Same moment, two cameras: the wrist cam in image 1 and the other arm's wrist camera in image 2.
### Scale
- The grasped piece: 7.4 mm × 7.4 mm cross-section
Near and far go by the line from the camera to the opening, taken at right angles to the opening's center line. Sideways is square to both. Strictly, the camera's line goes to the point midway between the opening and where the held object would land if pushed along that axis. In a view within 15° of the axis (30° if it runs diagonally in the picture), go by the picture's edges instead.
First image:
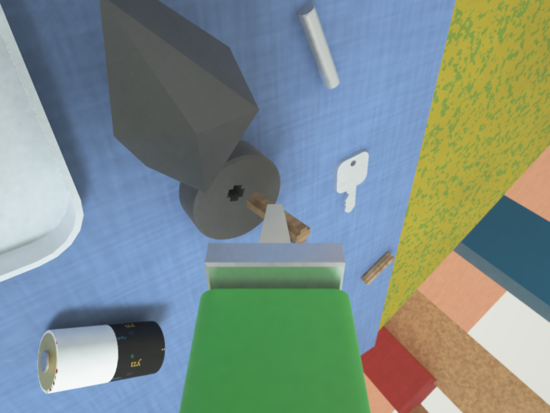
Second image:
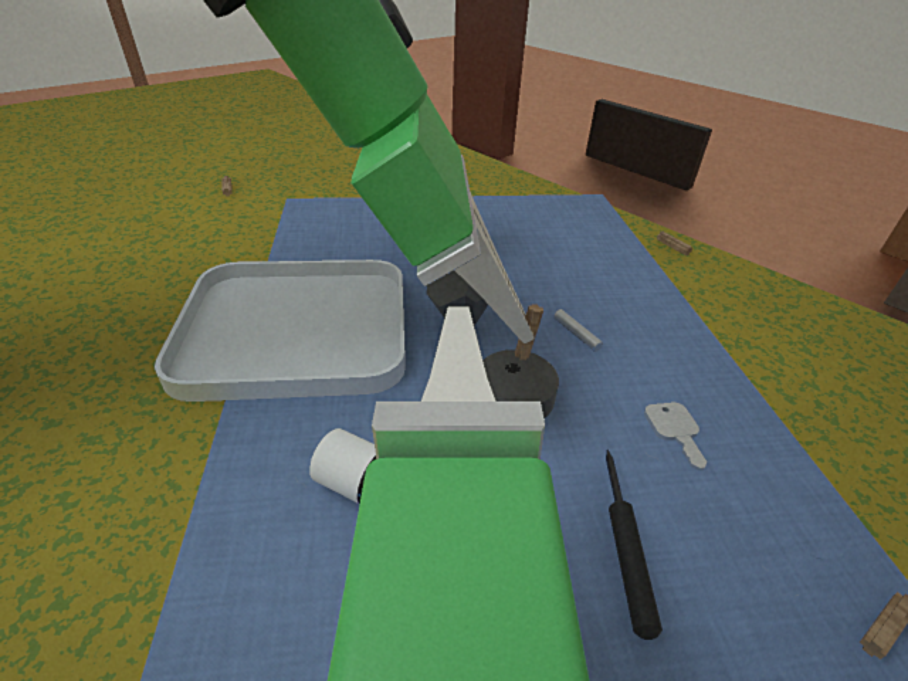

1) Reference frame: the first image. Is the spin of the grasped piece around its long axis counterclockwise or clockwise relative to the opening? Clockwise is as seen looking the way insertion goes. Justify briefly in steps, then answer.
Across its tip, its midline runs from [247, 203] to [260, 197]
Matched to the opening, that would run from [247, 201] to [260, 199]
So it's rolled about 17° counterclockwise
So: counterclockwise
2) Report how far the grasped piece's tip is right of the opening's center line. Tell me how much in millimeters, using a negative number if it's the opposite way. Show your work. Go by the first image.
Tip at [253, 200], opening at [235, 193]
Gap along the axis ≈ 8.9 mm
Pushed straight in, it lands at [243, 189]
Its miss has a component of 7.9 px right
Scale that way ≈ 2.27 px/mm
Offset = 7.9 / 2.27 = 3.5 mm
So: 3.5
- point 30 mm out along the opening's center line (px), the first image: [273, 233]
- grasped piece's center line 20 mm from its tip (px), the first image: [285, 222]
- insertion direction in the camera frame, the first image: [-0.55, -0.54, 0.64]
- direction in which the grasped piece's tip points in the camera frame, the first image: [-0.66, -0.45, 0.60]
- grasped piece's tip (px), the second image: [521, 355]
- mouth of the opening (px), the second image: [512, 368]
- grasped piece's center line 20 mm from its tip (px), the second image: [530, 325]
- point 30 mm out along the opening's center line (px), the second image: [519, 324]
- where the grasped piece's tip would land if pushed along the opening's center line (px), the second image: [519, 367]
